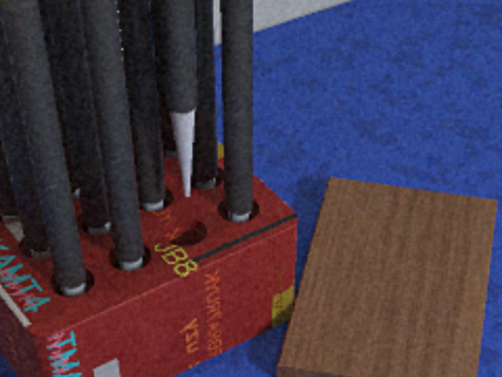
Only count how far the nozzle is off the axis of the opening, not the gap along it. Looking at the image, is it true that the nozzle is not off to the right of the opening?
No
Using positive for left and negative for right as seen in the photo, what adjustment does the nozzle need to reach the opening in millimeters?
+1.0 mm
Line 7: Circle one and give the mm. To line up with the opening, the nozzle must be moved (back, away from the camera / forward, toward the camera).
Forward, toward the camera, 2.6 mm
